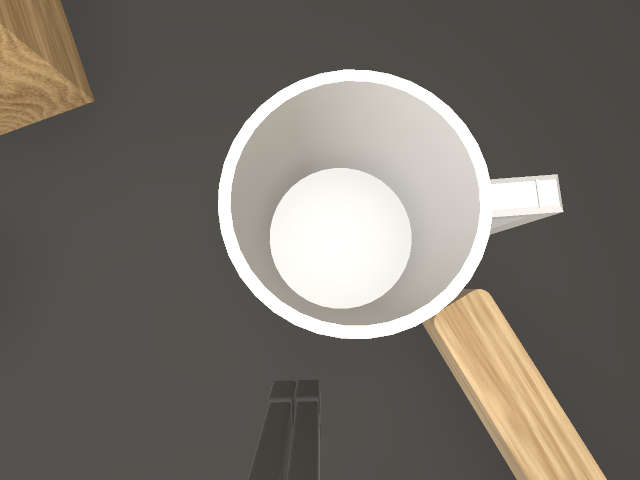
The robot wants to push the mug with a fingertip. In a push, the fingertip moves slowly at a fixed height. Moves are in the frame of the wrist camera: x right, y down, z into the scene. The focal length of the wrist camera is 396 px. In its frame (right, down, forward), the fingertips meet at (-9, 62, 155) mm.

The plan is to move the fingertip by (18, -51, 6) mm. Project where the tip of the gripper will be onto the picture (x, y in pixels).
(341, 267)

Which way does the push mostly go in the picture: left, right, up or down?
up

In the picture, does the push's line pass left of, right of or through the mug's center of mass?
Through it

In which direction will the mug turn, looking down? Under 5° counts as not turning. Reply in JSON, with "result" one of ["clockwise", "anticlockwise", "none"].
{"result": "none"}
